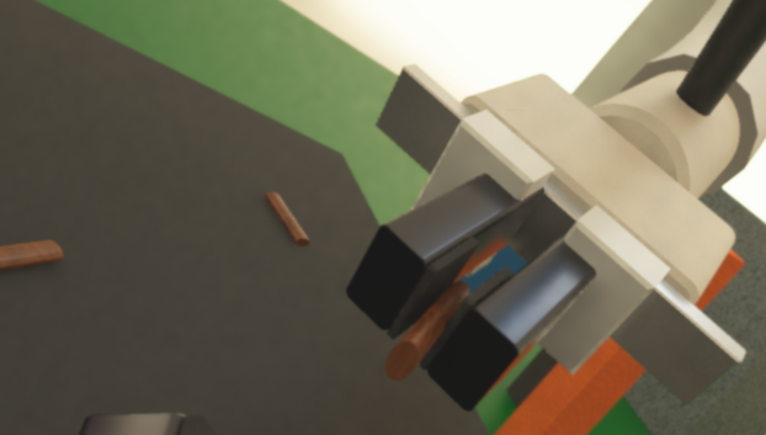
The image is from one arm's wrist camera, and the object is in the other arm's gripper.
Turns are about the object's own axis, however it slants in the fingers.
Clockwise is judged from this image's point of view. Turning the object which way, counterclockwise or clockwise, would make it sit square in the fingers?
Clockwise
